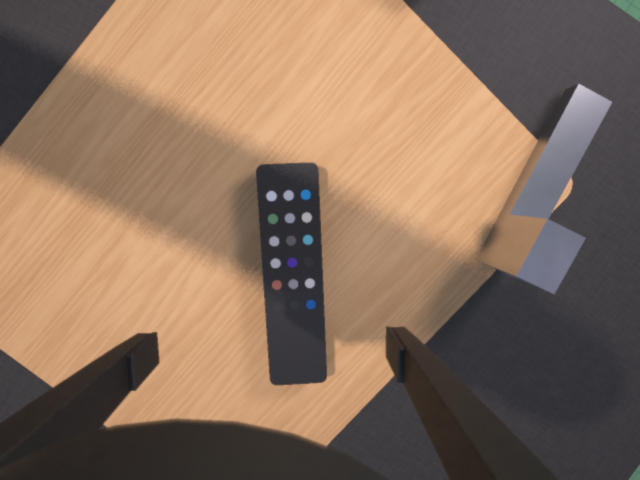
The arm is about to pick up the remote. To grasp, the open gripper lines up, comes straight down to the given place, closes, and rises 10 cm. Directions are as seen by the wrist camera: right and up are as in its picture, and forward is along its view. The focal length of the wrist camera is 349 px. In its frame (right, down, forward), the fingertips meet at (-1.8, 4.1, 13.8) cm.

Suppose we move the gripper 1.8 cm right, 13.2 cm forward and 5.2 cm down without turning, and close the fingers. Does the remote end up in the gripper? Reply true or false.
true
